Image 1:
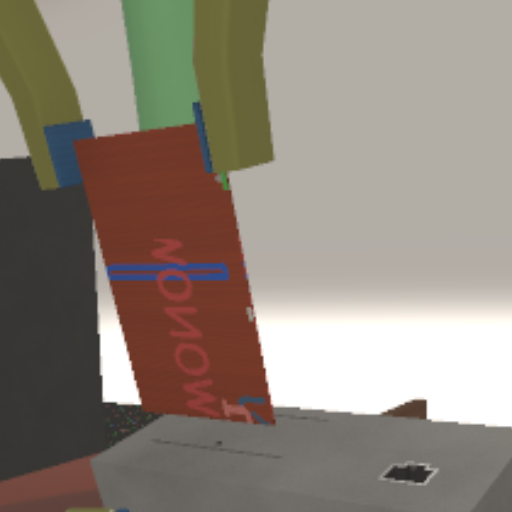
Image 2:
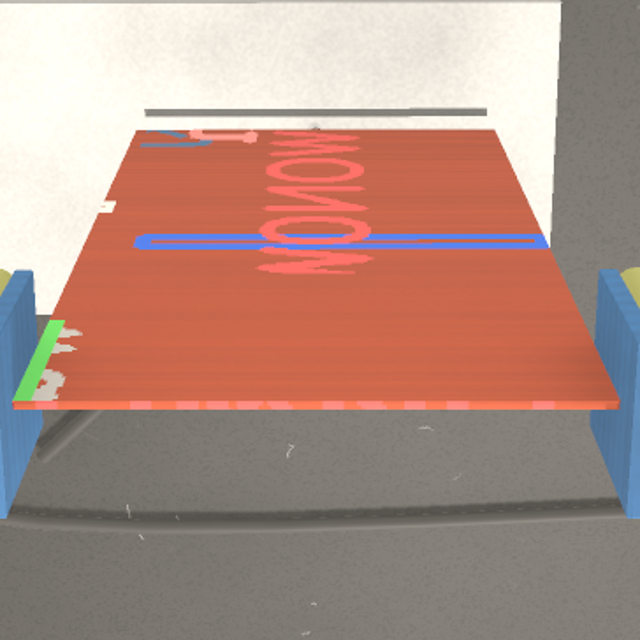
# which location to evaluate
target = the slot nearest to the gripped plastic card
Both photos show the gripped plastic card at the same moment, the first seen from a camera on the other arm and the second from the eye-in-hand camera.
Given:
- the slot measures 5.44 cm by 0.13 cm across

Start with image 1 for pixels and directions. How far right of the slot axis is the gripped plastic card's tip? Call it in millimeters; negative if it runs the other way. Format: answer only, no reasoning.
0
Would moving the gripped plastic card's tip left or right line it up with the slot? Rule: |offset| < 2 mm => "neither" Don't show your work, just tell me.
neither
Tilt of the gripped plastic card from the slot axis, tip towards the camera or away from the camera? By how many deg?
0°
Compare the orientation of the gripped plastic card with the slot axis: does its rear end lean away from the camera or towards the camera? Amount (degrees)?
0°
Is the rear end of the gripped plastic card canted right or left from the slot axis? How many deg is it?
right, 1°
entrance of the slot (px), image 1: (212, 448)
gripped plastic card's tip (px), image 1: (205, 417)
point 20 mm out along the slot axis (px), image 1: (198, 390)
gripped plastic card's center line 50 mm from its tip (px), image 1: (170, 260)
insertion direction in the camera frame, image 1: [0.15, 0.91, 0.39]
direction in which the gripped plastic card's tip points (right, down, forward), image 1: [0.14, 0.91, 0.38]
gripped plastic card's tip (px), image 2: (315, 131)
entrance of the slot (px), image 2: (315, 112)
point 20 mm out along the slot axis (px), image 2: (316, 148)
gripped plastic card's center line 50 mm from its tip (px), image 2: (315, 255)
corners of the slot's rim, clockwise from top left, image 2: (150, 109), (481, 108), (480, 116), (151, 117)
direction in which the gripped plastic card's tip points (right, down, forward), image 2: [0.01, -0.27, 0.96]
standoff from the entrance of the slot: 11 mm
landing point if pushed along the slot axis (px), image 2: (315, 113)
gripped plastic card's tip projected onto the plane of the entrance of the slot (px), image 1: (213, 448)
